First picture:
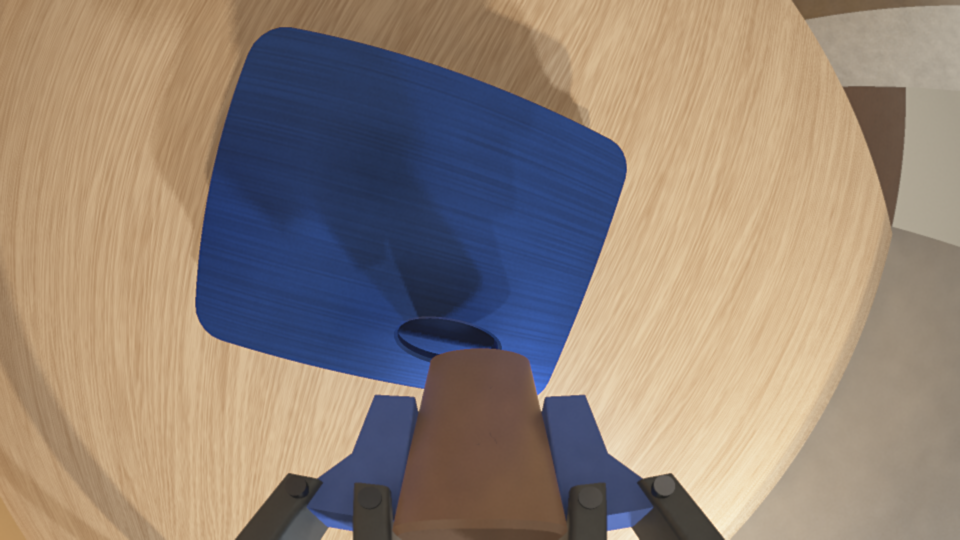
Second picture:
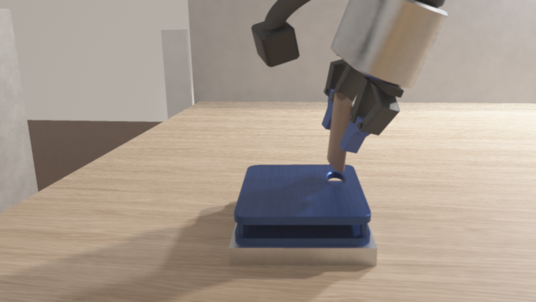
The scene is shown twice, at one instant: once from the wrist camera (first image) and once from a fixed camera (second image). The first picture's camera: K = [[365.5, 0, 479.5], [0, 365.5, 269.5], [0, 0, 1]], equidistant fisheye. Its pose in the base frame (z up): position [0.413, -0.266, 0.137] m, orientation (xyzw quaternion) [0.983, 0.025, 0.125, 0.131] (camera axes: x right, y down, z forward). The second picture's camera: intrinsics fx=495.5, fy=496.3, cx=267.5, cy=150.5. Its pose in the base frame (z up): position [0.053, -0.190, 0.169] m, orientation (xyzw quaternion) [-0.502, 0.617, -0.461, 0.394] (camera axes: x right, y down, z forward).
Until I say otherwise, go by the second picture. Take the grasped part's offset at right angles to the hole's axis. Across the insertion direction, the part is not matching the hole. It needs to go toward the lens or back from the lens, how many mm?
Toward the lens, 7.7 mm.
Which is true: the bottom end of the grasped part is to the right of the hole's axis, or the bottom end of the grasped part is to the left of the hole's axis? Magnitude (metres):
Left, 0.0008 m
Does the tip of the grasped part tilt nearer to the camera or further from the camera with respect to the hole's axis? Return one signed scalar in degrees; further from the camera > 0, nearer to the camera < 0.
13
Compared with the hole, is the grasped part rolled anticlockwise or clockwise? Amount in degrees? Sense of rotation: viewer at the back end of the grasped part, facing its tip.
Anticlockwise, 19°
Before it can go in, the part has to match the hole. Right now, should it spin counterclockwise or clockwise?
clockwise
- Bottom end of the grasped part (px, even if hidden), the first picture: (480, 361)
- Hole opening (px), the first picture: (449, 343)
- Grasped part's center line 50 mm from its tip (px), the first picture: (480, 495)
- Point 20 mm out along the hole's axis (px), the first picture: (462, 376)
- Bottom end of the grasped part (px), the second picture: (335, 164)
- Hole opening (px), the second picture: (335, 178)
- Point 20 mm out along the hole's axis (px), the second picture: (336, 155)
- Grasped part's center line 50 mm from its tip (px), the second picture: (342, 110)
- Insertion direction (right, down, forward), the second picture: [0.02, 0.96, 0.26]
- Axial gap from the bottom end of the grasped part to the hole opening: 0.0096 m
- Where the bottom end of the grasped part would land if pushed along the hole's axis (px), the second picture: (335, 175)
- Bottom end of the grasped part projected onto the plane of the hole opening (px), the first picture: (472, 347)
